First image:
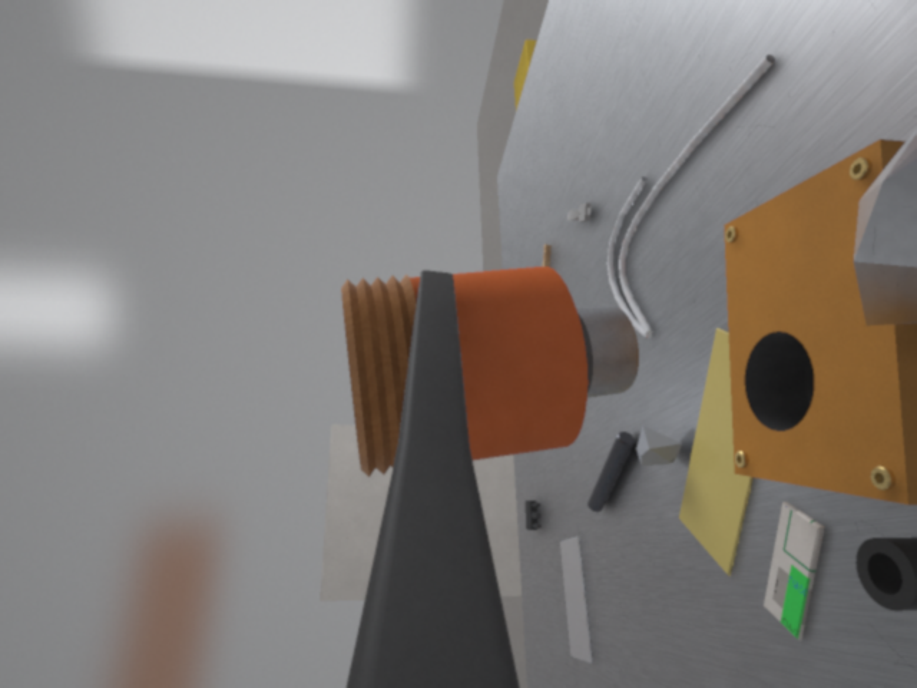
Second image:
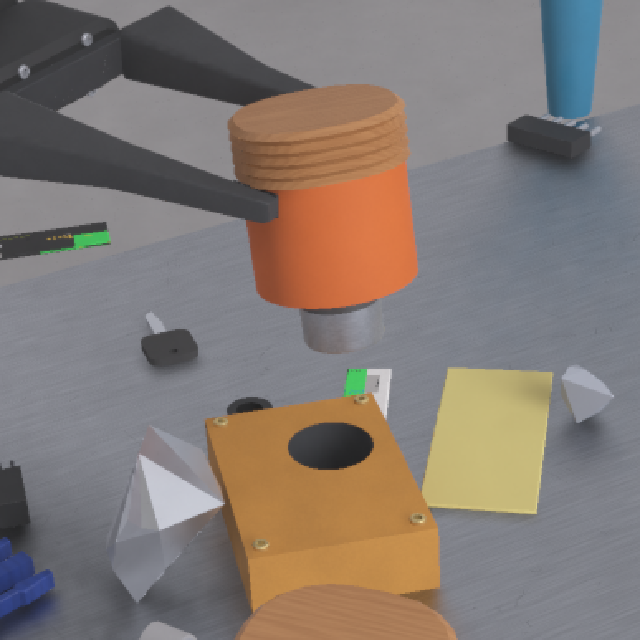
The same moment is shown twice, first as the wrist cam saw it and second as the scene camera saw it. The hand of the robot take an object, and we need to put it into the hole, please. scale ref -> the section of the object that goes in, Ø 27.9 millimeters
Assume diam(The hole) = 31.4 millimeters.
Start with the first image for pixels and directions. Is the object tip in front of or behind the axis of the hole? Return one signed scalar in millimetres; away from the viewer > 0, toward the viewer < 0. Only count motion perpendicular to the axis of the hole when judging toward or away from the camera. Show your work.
The first image: tip at (617,348), hole at (776,381)
The second image: tip at (344,338), hole at (330,445)
Let g be the gap along the axis, d the offset away from the first image's camera, and s the offset downward in the first image
s ≈ -8.8 mm
In the first image it looks 43.3 mm out along the axis: 0.8 g + 0.61 d + 0.02 s = 43.3
In the second image it looks 7.1 mm across the axis (right is positive): 1.0 d - 0.09 s = 7.1
Solving: g = 49.5 mm, d = 6.3 mm
Answer: 6.3
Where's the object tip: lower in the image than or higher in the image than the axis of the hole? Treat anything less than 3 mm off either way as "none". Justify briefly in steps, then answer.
Tip at (617,348), hole at (776,381)
Gap along the axis ≈ 49.8 mm
Pushed straight in, it lands at (763,353)
Its miss has a component of 27.4 px toward the top of the picture
Scale that way ≈ 3.12 px/mm
Offset = 27.4 / 3.12 = 8.8 mm
Answer: Higher
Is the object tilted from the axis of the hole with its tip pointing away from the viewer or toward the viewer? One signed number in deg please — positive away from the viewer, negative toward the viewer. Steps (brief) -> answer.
If it were straight, the object would be seen about 67° from end-on
It's seen about 63° from end-on
Its back end leans 67 - 63 = 4° toward the viewer, so its tip points away from the viewer
Answer: 4
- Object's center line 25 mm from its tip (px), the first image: (542,357)
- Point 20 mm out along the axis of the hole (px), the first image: (717,379)
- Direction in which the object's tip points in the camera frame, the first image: [0.98, -0.11, 0.18]
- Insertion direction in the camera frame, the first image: [0.99, 0.03, 0.12]
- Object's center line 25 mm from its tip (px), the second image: (335,271)
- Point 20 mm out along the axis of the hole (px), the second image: (327,399)
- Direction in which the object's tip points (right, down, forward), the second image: [0.17, 0.92, 0.35]
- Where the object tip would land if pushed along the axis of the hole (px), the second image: (351,457)
